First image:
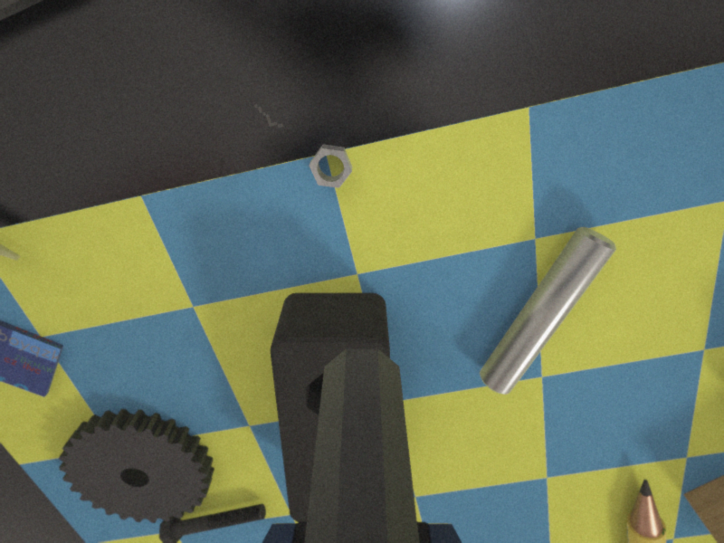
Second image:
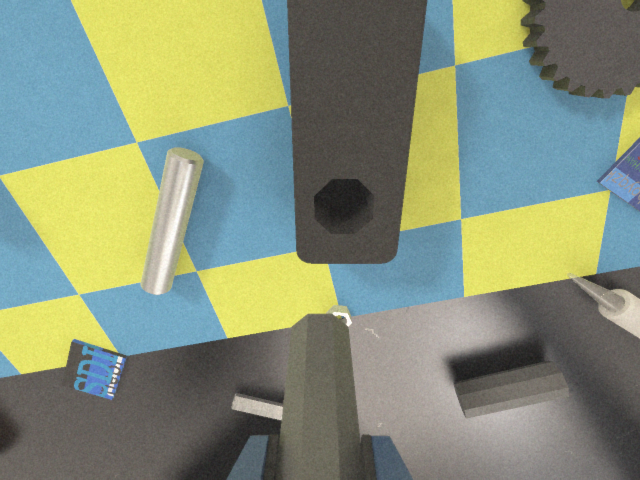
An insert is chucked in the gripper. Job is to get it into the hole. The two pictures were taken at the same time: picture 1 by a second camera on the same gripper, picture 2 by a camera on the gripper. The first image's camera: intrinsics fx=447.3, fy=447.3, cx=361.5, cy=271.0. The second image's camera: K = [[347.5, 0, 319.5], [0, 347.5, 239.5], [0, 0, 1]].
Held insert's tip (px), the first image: (362, 378)
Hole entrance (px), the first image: (336, 397)
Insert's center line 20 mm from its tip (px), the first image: (362, 459)
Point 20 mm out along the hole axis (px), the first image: (332, 456)
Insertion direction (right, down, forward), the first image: [0.00, -0.47, 0.89]
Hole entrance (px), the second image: (344, 207)
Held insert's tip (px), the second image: (319, 335)
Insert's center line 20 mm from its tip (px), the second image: (319, 399)
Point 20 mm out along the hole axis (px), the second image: (349, 239)
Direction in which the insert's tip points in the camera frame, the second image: [0.00, -0.47, 0.88]
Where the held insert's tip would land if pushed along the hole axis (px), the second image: (319, 284)
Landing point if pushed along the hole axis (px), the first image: (362, 315)

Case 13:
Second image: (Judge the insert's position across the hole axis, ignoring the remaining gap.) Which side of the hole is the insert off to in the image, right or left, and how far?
Left, 9 mm

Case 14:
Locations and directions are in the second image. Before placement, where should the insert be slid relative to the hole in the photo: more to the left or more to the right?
It should be slid more to the right.

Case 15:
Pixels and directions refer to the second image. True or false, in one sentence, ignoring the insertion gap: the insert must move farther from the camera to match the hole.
False, it must not move farther from the camera.

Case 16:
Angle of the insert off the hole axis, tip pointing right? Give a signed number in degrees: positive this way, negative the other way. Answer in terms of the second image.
0
